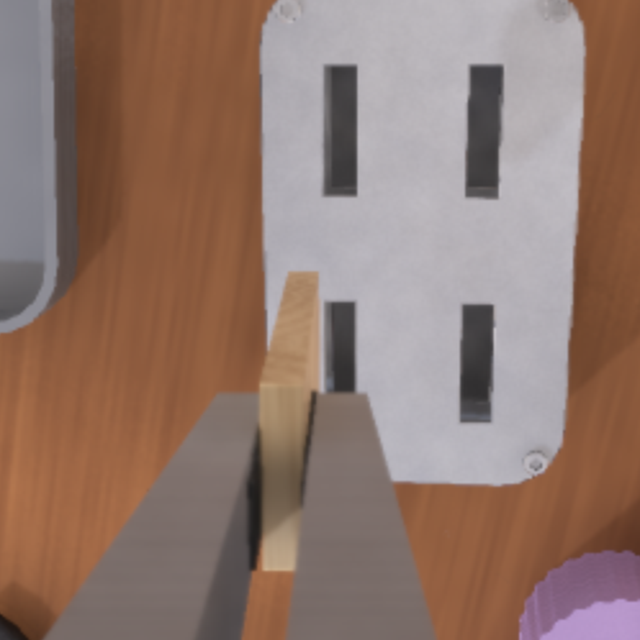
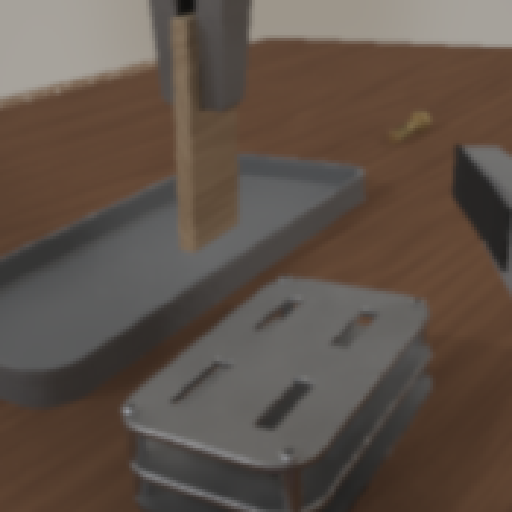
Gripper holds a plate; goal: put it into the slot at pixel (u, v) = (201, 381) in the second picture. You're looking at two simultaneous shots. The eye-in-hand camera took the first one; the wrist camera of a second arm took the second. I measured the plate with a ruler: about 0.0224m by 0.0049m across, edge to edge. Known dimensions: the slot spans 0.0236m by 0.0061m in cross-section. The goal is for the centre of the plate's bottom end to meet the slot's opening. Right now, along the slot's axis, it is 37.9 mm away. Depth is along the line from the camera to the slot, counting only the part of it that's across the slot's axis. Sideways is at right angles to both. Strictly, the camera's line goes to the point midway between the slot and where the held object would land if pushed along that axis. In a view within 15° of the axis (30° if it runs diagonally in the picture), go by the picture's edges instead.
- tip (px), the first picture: (304, 339)
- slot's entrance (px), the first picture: (340, 361)
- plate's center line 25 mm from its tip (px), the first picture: (297, 383)
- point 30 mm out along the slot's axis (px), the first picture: (322, 407)
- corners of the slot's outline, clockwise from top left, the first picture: (324, 301), (356, 302), (356, 419), (325, 418)
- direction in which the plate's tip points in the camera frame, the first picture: [0.00, -0.30, 0.95]
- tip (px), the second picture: (210, 236)
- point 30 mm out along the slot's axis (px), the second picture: (190, 283)
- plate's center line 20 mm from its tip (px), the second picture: (208, 169)
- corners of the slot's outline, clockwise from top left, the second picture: (167, 401), (216, 359), (233, 363), (186, 406)
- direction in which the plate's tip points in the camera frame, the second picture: [0.01, 0.95, 0.32]
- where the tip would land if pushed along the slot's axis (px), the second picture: (223, 356)
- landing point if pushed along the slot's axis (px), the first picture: (330, 290)
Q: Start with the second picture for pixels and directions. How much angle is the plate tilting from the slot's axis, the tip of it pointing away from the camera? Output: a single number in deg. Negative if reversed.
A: 3
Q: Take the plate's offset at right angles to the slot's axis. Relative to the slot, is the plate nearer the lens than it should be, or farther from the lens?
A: Farther
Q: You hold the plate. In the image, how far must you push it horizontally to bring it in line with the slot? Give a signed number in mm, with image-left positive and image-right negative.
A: +6.8 mm
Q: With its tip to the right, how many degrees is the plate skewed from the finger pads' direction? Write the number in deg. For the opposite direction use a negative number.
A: 0
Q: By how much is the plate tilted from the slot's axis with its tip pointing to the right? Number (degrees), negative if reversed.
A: -4
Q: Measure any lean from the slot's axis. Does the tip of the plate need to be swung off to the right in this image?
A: Yes.
